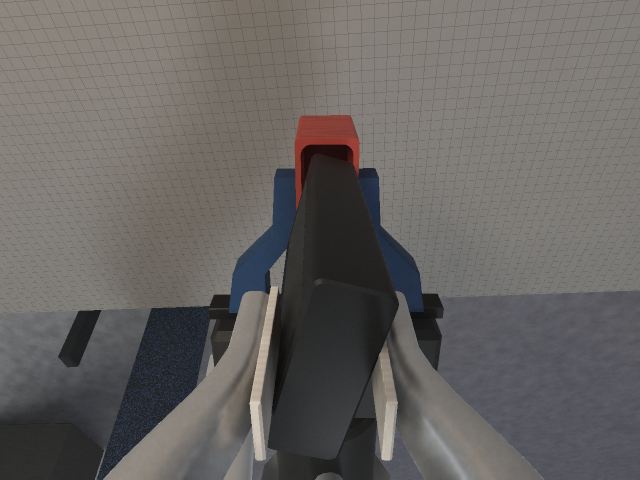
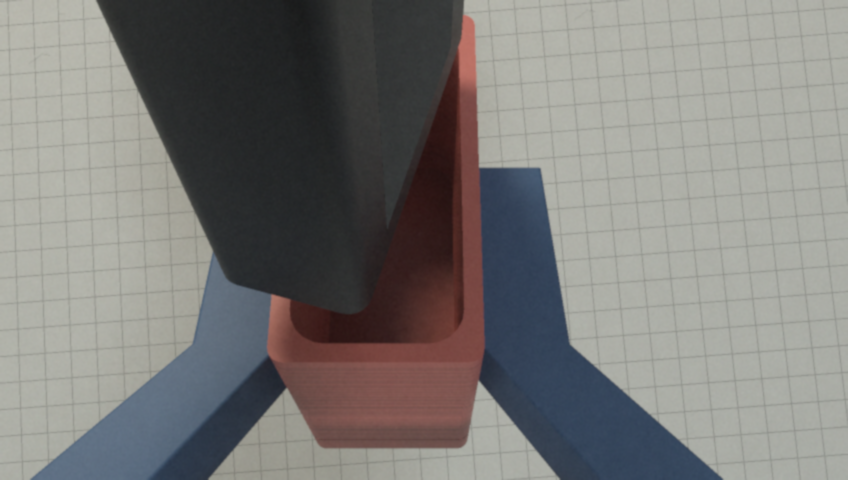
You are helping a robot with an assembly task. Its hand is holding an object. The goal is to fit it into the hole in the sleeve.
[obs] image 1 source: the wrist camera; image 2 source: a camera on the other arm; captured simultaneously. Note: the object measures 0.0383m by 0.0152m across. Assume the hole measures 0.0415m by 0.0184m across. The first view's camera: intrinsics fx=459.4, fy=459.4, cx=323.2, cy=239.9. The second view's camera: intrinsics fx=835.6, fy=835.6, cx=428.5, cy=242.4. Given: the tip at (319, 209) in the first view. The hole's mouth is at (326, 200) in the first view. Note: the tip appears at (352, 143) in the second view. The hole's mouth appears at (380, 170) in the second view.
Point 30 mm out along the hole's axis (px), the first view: (328, 236)
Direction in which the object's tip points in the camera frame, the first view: [-0.02, -0.40, 0.92]
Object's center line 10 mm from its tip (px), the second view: (344, 83)
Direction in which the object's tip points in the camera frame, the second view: [-0.01, 0.47, 0.88]
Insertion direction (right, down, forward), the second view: [0.00, 0.44, 0.90]
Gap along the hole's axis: 6.6 mm
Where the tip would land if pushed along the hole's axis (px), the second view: (356, 175)
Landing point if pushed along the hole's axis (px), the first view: (319, 202)
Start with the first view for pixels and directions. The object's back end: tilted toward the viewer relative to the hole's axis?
Yes
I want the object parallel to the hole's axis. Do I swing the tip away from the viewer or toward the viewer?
Toward
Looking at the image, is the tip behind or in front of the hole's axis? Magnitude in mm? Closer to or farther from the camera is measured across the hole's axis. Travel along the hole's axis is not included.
Behind, 0.6 mm
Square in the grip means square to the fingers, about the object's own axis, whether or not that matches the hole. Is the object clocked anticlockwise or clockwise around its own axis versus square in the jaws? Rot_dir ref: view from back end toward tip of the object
Clockwise
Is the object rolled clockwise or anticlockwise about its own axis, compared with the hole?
Clockwise
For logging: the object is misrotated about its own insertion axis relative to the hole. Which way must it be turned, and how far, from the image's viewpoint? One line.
counterclockwise 16 degrees
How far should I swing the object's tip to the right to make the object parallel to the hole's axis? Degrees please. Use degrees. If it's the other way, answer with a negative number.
1
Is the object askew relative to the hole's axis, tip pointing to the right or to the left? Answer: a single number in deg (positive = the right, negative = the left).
-1
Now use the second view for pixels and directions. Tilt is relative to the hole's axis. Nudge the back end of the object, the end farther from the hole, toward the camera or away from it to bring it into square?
Toward the camera
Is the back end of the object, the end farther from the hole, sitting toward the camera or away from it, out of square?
Away from it
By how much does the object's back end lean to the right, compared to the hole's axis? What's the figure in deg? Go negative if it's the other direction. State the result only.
1
